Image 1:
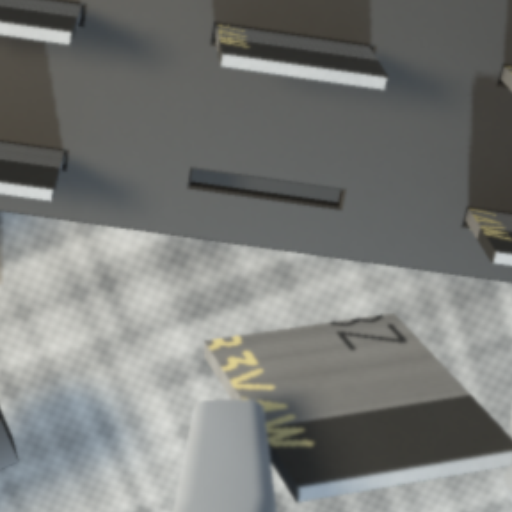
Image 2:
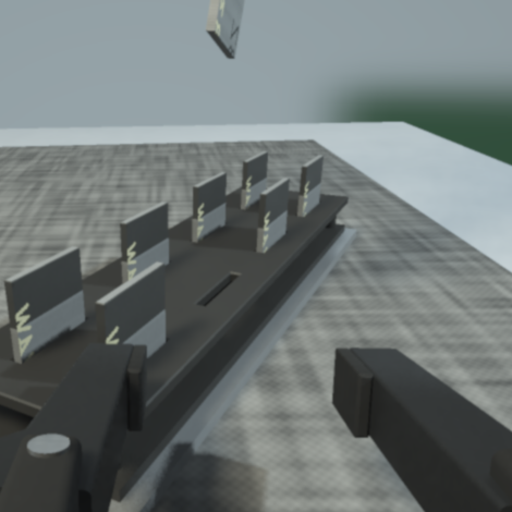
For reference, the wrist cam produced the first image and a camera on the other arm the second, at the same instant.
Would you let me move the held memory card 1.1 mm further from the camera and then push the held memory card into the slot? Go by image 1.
No. Tilt the held memory card's tail end 14° to the left and 8° nearer to the camera, pivoting on its leading end. Twist it 10° clockwise, as seen from its tail end. Then make that move, and push it straight in.
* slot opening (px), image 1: (266, 188)
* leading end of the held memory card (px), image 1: (299, 333)
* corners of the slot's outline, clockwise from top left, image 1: (192, 169), (343, 191), (340, 207), (190, 186)
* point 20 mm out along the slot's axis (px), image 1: (274, 228)
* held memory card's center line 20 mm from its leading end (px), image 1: (364, 416)
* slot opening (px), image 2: (218, 287)
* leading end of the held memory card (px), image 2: (221, 46)
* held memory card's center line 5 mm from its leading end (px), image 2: (224, 24)
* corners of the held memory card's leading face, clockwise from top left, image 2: (205, 31), (214, 31), (234, 59), (226, 58)
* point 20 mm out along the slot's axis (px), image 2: (220, 219)
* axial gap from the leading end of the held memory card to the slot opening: 62.8 mm
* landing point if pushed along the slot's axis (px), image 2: (214, 287)
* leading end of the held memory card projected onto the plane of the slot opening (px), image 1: (268, 181)

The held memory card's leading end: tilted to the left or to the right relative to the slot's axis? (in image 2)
left

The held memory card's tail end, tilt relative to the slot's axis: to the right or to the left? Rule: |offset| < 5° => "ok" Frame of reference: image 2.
right
